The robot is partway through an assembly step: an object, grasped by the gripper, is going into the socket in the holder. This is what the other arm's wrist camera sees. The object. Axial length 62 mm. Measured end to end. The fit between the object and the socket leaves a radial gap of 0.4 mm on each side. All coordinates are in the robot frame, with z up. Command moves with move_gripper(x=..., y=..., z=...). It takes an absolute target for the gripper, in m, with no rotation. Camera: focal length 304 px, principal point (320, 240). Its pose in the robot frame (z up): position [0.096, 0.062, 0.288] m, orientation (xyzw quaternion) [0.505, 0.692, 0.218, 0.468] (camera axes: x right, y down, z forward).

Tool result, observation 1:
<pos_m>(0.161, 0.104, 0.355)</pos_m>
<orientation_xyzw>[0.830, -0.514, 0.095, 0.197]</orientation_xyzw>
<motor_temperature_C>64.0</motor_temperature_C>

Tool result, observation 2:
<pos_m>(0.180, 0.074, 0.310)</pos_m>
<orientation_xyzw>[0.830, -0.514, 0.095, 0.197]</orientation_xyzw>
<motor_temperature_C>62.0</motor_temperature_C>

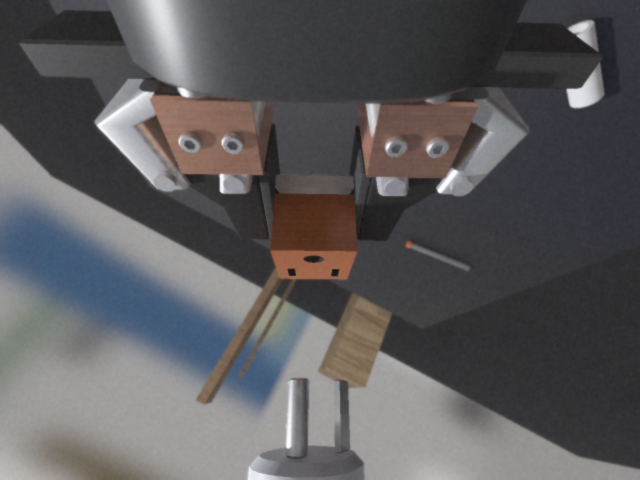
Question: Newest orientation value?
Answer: [0.830, -0.514, 0.095, 0.197]
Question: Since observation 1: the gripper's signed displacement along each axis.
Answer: (0.019, -0.030, -0.045)
